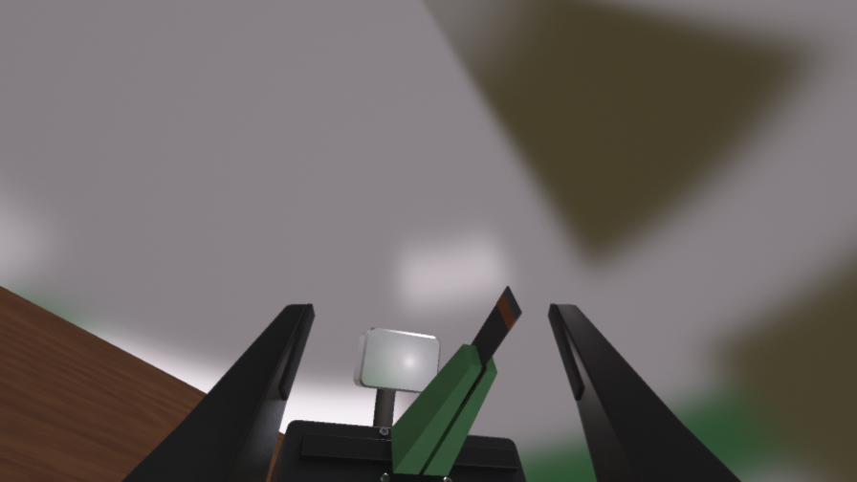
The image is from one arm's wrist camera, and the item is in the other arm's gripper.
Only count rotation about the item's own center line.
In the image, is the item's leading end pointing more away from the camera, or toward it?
Toward
